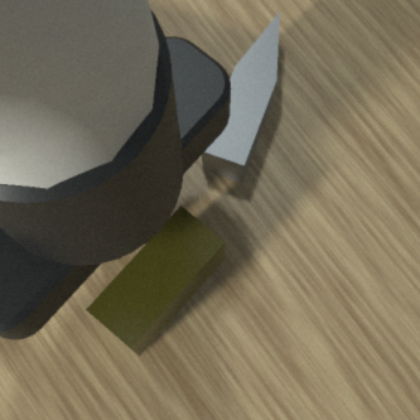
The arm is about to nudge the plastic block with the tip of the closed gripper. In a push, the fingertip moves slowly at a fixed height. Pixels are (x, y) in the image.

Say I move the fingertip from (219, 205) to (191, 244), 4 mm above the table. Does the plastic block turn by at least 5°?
No.

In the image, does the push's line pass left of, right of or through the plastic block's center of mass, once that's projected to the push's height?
Through it

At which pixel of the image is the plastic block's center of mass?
(159, 283)

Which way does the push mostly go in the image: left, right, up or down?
down
